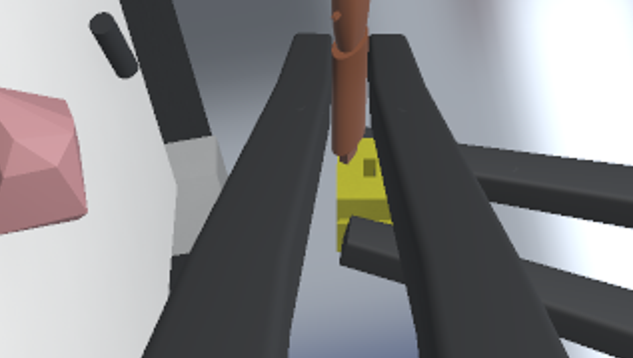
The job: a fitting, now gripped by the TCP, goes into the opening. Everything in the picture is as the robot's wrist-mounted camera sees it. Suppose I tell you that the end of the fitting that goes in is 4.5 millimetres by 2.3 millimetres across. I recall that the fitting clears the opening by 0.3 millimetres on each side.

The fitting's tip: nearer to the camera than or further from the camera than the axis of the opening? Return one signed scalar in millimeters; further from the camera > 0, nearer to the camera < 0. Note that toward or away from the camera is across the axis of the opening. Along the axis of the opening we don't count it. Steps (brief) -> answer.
Tip at [348, 156], opening at [369, 167]
Gap along the axis ≈ 1.9 mm
Pushed straight in, it lands at [347, 161]
Its miss has a component of 4.8 px further from the camera
Scale that way ≈ 3.43 px/mm
Offset = 4.8 / 3.43 = 1.4 mm
Answer: 1.4
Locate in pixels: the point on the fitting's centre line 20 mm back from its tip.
[349, 100]
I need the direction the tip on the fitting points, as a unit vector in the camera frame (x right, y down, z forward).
[-0.01, 0.74, 0.67]
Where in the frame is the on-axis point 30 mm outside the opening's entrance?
[373, 81]
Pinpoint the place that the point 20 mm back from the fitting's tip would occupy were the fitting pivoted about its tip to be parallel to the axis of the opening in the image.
[349, 100]
